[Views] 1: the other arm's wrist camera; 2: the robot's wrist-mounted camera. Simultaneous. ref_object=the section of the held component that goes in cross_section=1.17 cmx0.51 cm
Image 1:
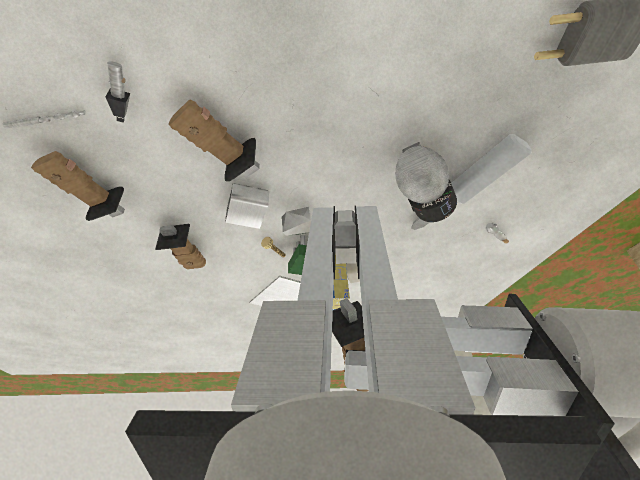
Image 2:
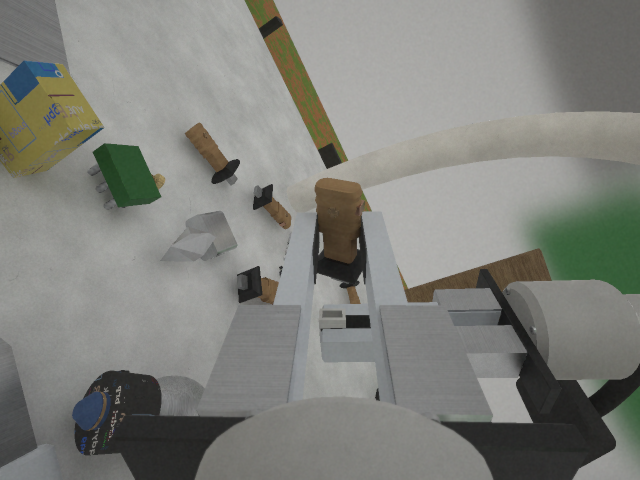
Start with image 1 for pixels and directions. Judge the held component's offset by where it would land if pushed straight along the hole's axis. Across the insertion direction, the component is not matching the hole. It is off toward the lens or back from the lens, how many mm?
Toward the lens, 6.3 mm.

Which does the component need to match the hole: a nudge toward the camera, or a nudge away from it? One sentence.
It needs a nudge away from the camera.

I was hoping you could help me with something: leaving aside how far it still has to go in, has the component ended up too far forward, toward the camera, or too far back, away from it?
forward

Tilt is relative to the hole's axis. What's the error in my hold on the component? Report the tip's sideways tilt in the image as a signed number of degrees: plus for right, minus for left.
-6°

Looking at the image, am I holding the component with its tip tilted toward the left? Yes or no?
Yes
